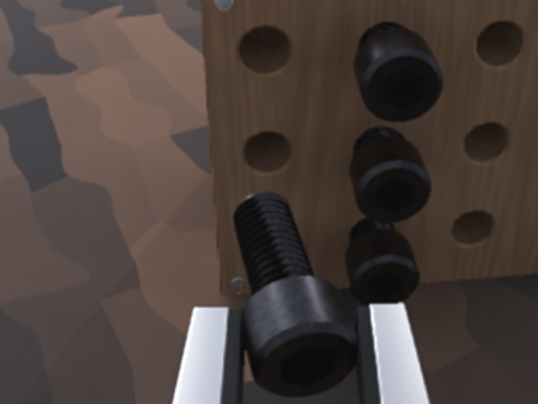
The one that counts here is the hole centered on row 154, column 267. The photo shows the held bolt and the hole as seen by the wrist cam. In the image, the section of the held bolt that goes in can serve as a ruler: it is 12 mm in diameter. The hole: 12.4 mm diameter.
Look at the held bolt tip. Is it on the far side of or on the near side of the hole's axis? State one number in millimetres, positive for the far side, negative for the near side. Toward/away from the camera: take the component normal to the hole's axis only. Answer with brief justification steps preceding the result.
Tip at (261, 214), hole at (267, 154)
Gap along the axis ≈ 44.2 mm
Pushed straight in, it lands at (252, 103)
Its miss has a component of 51.5 px to the near side
Scale that way ≈ 3.4 px/mm
Offset = 51.5 / 3.4 = 15.1 mm
So: -15.1

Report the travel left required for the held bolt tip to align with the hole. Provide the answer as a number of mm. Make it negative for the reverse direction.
-2.7

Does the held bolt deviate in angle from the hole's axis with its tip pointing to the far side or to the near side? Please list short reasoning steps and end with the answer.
Tip at (261, 214)
30 mm back along its center line: (294, 321)
If it were straight, that would be at (270, 321)
The difference has a component of 3.8 px to the far side
At about 4.06 px/mm, that's 3.8 / 4.06 = 0.9 mm
Its back end leans asin(0.9 / 30) = 2° that way, so its tip points to the near side
So: near side

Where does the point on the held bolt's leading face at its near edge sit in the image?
(259, 191)

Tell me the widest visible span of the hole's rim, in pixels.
48 px

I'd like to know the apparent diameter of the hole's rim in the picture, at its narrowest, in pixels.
40 px

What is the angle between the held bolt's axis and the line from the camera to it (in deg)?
40°

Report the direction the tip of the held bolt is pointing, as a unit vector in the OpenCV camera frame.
[-0.20, -0.57, 0.79]
